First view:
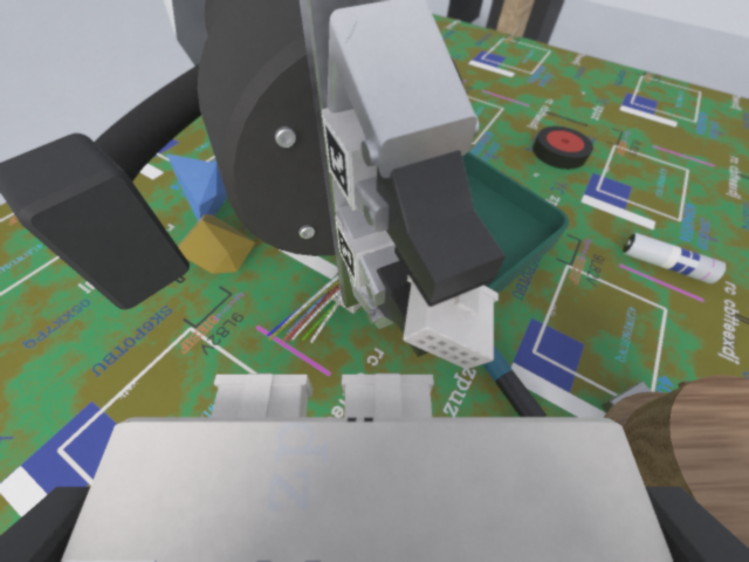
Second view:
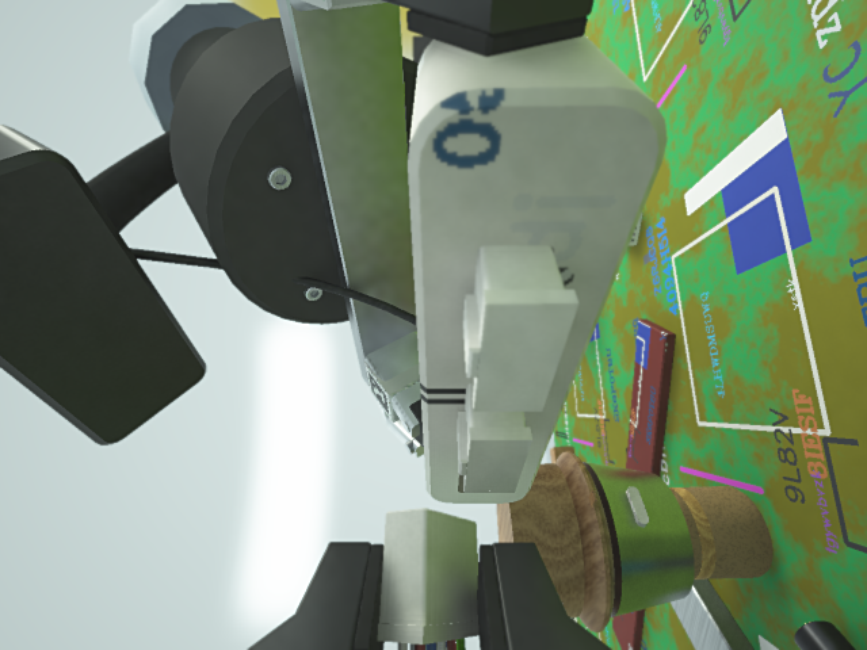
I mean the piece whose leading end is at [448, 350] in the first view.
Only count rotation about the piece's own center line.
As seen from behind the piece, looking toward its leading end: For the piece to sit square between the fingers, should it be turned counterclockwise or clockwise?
Clockwise
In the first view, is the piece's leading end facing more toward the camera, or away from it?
Toward
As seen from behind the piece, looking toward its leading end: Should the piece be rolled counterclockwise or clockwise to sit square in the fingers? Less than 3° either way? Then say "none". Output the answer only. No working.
Clockwise
